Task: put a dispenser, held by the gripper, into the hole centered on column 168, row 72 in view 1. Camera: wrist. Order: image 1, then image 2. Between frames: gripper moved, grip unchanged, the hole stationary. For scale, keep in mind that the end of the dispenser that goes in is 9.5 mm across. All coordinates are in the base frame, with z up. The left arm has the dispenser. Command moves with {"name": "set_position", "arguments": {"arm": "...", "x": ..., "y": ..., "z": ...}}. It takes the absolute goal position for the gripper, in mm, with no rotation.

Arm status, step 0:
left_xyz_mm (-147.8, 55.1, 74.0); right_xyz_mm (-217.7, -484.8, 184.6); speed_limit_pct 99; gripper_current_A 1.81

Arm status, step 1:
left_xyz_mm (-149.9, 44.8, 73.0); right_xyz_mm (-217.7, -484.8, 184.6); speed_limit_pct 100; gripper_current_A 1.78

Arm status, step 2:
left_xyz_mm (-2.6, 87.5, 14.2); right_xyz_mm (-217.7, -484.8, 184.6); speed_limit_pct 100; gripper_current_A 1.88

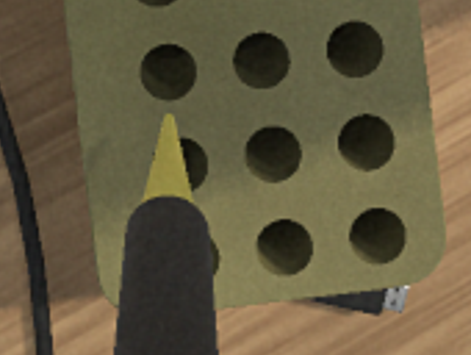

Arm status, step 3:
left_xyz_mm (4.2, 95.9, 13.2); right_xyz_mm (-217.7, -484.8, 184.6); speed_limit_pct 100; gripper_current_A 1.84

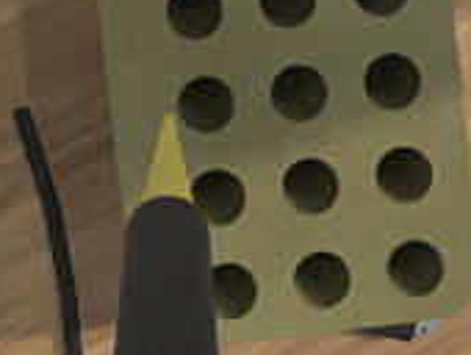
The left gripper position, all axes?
(4.2, 95.9, 13.2)
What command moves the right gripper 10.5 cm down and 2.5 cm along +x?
{"name": "set_position", "arguments": {"arm": "right", "x": -192.7, "y": -484.8, "z": 79.6}}
